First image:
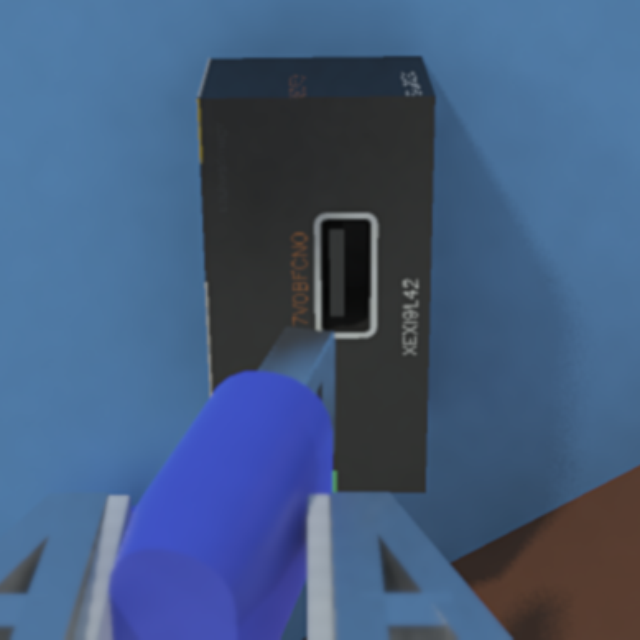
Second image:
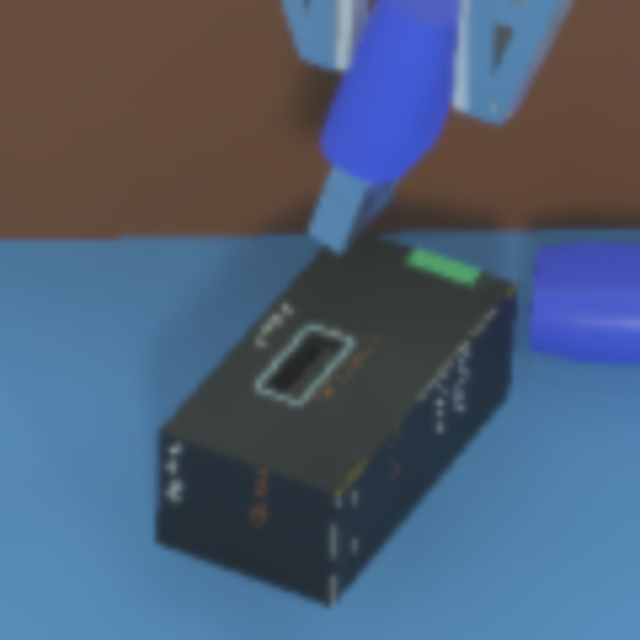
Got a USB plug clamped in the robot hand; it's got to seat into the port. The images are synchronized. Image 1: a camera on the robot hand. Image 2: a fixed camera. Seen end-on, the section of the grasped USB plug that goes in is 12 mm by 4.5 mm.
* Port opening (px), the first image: (345, 276)
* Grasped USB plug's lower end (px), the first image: (310, 389)
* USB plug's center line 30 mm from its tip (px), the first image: (196, 597)
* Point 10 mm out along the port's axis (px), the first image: (348, 317)
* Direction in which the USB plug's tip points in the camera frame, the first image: [0.26, -0.37, 0.89]
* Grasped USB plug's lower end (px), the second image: (348, 217)
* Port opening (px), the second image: (304, 364)
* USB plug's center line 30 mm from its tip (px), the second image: (426, 16)
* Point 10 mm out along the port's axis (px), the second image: (307, 294)
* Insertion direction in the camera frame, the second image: [0.02, 0.68, 0.73]
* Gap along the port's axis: 0.0207 m
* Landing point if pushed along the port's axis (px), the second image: (341, 365)
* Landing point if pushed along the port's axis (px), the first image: (310, 294)
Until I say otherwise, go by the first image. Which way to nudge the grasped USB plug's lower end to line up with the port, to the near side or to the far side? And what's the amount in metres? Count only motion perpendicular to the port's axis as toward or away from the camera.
Near side, 0.0018 m
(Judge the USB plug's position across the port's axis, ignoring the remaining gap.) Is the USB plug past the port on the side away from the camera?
Yes
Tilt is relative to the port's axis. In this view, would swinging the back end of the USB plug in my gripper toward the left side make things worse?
Yes
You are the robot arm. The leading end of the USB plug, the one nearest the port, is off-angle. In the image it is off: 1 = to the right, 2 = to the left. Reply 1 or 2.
1
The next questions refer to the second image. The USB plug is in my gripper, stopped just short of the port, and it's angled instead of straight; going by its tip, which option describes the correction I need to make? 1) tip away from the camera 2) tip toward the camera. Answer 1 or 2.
2
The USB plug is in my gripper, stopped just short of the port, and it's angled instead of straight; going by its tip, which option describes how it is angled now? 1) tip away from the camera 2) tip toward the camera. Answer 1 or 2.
1
